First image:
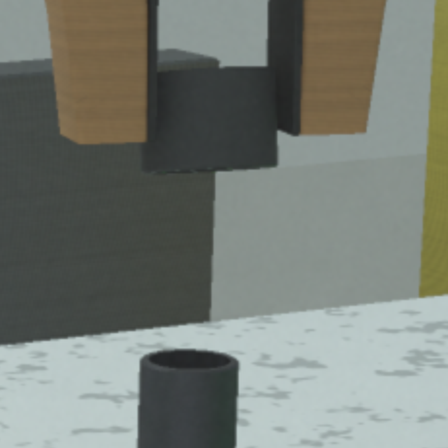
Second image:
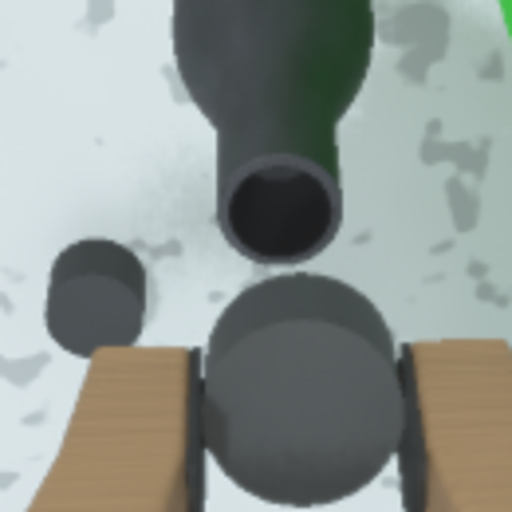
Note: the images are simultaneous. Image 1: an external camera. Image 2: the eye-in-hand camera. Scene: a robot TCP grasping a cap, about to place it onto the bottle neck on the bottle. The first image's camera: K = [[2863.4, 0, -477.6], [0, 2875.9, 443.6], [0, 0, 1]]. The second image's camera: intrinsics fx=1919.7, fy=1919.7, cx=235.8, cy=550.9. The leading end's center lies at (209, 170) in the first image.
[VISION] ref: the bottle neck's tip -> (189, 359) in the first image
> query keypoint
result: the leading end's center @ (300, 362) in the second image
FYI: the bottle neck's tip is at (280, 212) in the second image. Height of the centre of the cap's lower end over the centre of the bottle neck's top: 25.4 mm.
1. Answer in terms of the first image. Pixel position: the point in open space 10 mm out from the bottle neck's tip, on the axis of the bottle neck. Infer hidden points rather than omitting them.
(191, 285)
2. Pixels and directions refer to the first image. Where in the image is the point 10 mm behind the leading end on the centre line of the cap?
(206, 92)
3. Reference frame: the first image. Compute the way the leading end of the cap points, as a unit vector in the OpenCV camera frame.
[0.05, 1.00, 0.06]
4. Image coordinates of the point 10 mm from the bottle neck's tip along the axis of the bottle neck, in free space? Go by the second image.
(282, 263)
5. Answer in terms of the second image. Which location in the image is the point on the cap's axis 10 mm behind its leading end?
(302, 404)
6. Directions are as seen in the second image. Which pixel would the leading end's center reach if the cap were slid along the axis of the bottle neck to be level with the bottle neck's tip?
(293, 224)
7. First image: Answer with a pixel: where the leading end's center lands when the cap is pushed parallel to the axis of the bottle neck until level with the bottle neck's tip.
(202, 362)
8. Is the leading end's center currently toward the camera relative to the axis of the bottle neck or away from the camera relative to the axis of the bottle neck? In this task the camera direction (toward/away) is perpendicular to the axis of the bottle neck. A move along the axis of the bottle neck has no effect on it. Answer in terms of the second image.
away
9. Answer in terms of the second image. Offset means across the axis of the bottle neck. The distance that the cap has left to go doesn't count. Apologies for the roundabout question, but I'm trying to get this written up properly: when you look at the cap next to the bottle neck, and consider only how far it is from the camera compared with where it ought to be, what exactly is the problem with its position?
It's too far from the camera
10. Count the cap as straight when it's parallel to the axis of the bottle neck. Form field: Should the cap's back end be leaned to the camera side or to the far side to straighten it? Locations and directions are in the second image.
The back end should be leaned 12° to the far side.
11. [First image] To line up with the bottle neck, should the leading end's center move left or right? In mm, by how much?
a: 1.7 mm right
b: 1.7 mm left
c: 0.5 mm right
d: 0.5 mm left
b
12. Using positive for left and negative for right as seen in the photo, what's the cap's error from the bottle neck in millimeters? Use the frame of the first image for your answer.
-1.7 mm
